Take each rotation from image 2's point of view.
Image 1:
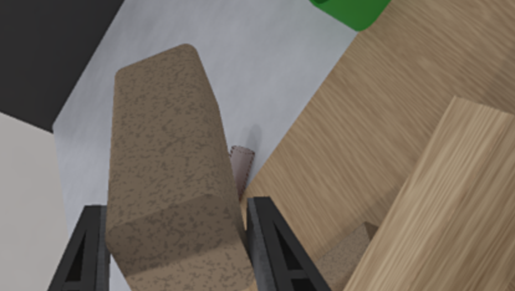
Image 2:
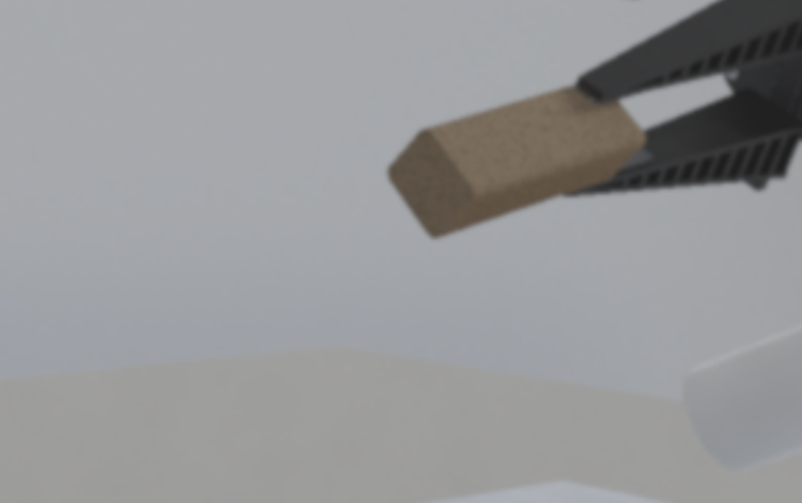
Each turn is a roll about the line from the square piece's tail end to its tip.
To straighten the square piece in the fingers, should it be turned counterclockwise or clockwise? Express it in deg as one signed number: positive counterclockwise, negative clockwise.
19.7

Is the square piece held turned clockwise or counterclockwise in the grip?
Clockwise
